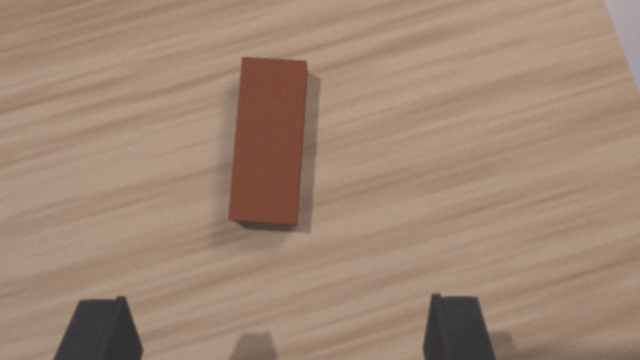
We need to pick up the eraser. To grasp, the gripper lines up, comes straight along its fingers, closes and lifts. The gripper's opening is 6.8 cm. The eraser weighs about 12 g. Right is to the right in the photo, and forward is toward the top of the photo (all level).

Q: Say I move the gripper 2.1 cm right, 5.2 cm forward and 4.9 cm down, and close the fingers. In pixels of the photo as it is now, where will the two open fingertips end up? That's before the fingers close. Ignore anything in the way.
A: (254, 146) and (457, 144)

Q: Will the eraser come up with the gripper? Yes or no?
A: No

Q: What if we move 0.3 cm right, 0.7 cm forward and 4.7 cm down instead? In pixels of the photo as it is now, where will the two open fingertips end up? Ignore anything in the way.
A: (194, 283) and (406, 281)

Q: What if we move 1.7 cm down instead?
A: (157, 315) and (414, 313)

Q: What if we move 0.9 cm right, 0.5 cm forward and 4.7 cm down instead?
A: (212, 289) and (425, 287)

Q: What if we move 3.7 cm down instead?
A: (177, 307) and (403, 306)

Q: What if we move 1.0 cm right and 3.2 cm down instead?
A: (206, 311) and (439, 309)

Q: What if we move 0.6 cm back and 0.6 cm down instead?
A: (143, 345) and (422, 343)

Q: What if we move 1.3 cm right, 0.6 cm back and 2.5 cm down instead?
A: (211, 335) and (455, 333)
